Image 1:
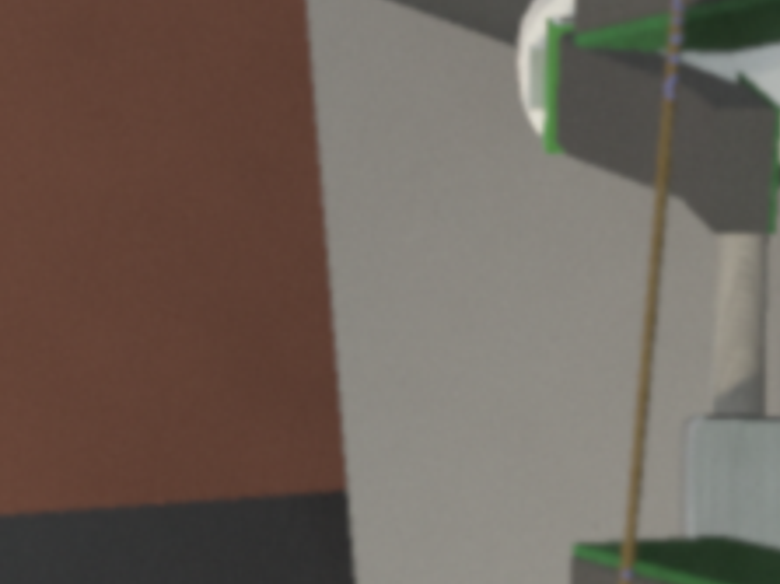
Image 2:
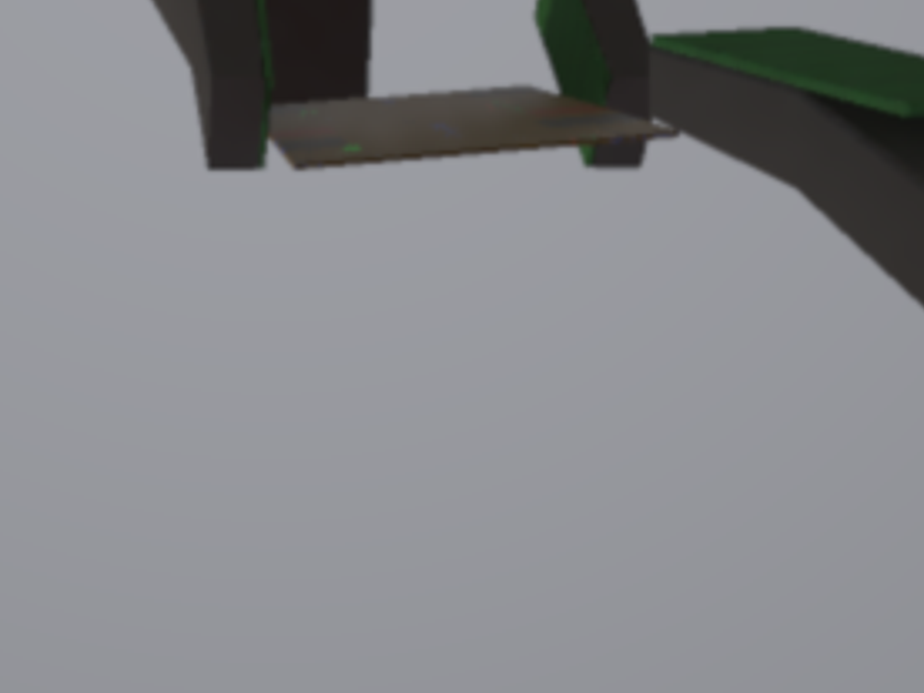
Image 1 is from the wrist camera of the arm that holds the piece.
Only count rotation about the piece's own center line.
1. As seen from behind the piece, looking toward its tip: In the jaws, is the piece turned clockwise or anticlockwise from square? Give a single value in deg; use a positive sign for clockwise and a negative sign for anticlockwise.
5
